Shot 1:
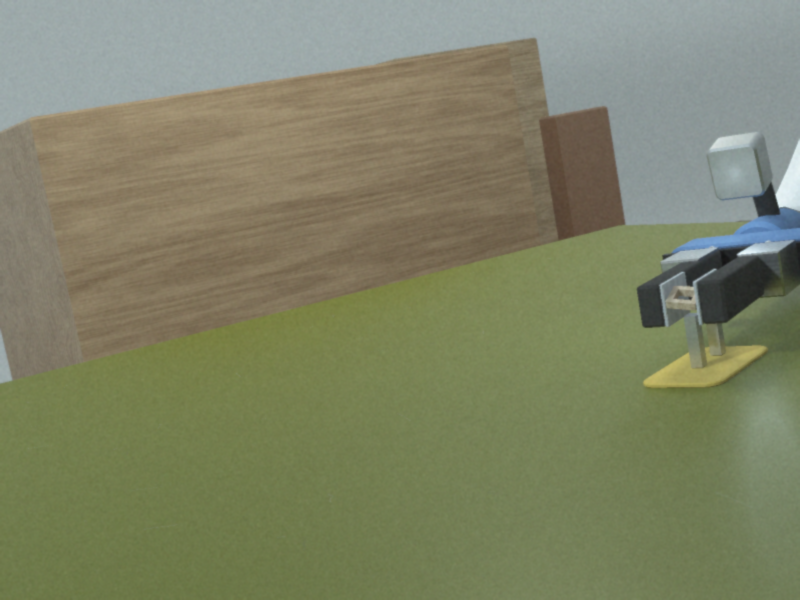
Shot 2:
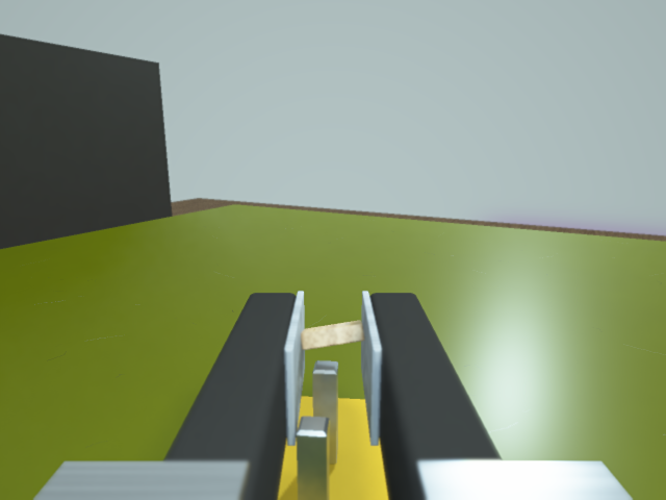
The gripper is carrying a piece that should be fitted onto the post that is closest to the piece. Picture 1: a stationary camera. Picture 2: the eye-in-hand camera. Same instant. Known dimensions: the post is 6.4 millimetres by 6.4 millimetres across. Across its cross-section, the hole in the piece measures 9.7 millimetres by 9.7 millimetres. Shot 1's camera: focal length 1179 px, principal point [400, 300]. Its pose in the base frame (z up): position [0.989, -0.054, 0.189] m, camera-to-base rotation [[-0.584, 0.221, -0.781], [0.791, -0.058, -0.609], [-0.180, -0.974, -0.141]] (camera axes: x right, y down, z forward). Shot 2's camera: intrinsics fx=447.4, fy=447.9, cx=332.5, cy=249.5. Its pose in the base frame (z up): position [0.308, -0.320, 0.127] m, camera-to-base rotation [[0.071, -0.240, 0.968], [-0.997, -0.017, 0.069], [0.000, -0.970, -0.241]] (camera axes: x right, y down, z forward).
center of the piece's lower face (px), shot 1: [685, 301]
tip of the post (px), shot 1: [691, 314]
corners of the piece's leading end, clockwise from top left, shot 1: [674, 292], [704, 294], [696, 310], [666, 308]
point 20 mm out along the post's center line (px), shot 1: [685, 276]
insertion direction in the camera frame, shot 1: [0.18, 0.97, 0.14]
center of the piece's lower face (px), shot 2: [334, 342]
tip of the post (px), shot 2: [325, 365]
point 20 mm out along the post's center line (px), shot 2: [325, 295]
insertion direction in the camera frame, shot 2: [0.00, 0.97, 0.24]
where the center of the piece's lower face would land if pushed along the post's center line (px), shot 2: [334, 365]
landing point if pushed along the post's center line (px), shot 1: [687, 314]
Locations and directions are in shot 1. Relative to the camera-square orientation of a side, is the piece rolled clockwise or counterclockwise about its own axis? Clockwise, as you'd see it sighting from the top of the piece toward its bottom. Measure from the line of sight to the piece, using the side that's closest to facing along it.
clockwise
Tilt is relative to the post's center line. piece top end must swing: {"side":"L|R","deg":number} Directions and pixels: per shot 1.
{"side":"L","deg":2}
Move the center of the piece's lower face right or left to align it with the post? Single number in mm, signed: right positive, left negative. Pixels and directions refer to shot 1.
2.1
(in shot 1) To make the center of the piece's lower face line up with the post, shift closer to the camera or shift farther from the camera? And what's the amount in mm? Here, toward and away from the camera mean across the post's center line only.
closer, 0.9 mm
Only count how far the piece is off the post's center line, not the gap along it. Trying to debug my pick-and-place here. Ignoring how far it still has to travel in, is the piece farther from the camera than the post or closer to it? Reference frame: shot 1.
Farther
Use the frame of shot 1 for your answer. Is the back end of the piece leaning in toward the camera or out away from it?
toward
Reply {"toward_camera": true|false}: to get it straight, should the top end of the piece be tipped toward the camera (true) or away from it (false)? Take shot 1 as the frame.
{"toward_camera": false}
